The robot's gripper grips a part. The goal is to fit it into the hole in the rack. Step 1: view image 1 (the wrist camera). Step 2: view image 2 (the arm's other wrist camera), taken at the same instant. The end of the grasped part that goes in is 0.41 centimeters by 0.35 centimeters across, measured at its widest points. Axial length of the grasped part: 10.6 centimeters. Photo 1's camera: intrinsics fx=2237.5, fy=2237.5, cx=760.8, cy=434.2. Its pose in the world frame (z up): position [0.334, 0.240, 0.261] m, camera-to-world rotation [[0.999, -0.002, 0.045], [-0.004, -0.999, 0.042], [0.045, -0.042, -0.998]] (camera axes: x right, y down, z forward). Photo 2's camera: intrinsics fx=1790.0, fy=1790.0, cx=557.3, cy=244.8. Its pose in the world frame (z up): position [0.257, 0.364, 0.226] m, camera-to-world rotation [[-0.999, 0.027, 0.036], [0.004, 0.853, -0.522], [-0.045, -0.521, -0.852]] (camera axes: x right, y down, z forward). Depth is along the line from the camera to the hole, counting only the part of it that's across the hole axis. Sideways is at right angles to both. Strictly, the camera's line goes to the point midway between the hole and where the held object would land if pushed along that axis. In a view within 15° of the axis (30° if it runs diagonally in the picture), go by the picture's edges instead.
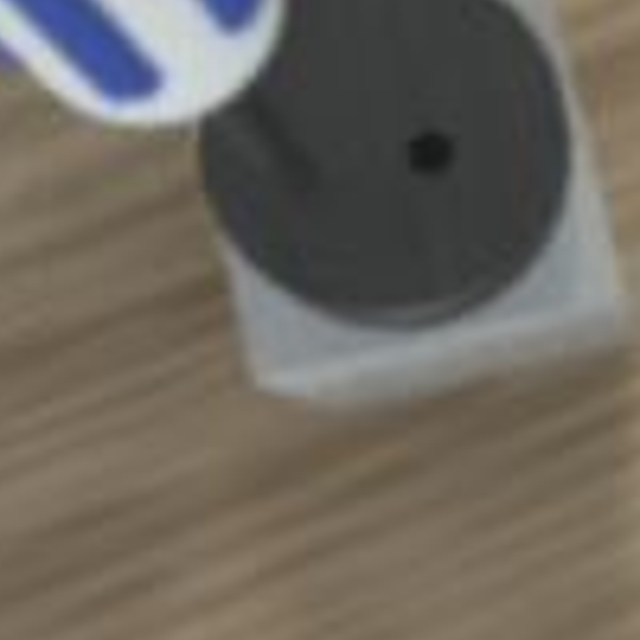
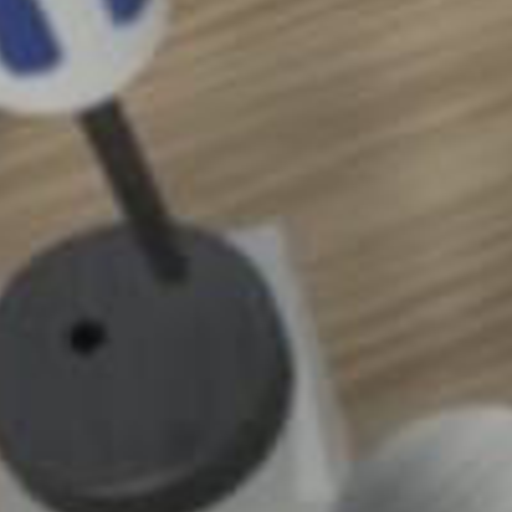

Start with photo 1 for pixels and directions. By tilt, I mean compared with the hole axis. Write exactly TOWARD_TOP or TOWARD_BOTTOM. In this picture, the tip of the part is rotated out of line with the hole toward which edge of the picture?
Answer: TOWARD_BOTTOM
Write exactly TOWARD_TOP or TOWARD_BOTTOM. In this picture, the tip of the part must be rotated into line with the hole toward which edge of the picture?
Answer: TOWARD_TOP
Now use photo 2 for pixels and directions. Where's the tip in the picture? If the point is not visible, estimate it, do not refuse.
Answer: (172, 270)
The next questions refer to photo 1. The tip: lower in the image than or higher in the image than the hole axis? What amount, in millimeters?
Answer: 3.7 mm lower
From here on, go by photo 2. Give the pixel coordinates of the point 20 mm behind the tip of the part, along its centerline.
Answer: (131, 180)
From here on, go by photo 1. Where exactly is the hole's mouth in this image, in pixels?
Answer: (430, 152)
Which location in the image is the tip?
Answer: (299, 182)
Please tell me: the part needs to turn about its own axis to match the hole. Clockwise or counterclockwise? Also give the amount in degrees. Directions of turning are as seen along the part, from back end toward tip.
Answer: Unclear from this view: probably between 11° clockwise and 22° counterclockwise. I'd look again from closer, or from another side.
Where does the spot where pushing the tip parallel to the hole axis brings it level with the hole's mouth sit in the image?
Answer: (311, 193)
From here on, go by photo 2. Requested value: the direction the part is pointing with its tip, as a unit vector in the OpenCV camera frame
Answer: [0.00, 0.43, 0.90]
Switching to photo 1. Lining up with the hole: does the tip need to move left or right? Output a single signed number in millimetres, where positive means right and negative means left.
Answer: 10.4
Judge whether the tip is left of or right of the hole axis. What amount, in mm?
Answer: 10.4 mm left
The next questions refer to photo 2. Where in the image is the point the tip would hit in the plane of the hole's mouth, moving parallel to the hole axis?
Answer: (187, 302)
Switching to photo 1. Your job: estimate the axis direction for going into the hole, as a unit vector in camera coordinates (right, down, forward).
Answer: [-0.04, 0.04, 1.00]
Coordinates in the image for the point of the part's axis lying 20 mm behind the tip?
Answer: (245, 115)
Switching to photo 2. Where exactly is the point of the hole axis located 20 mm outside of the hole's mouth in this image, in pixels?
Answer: (28, 235)
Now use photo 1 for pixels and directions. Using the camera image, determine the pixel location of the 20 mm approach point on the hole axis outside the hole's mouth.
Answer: (404, 110)
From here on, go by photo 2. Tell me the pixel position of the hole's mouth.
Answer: (85, 336)
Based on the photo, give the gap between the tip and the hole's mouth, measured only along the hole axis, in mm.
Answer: 6.7
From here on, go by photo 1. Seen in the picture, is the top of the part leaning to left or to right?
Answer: left
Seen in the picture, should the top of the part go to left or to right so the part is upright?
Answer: right
